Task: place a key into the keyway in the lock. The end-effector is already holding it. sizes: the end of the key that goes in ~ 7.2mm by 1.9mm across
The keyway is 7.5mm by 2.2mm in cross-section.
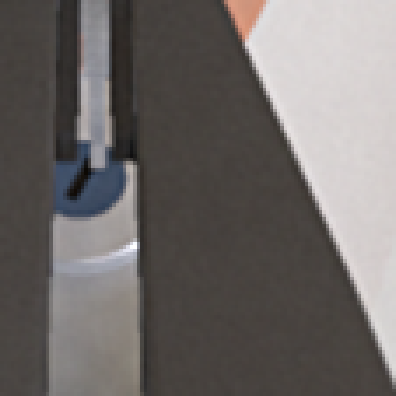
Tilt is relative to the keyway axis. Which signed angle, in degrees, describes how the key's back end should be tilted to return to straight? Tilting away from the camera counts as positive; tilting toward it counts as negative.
+1.5°

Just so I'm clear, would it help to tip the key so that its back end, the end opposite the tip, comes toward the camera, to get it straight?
No

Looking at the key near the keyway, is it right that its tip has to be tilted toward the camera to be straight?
Yes

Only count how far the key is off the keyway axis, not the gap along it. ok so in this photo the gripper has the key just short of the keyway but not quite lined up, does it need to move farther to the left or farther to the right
farther to the left

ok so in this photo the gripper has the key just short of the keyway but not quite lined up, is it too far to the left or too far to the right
too far to the right

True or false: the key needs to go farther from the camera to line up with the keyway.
True

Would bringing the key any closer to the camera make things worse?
Yes

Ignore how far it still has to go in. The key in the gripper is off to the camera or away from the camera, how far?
To the camera, 2 mm.

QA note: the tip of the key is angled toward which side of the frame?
Left

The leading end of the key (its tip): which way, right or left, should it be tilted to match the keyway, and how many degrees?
Right, 2.6°

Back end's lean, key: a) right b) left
a

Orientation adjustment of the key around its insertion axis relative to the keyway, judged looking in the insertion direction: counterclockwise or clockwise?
clockwise

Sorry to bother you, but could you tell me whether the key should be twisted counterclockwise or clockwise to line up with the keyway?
Clockwise
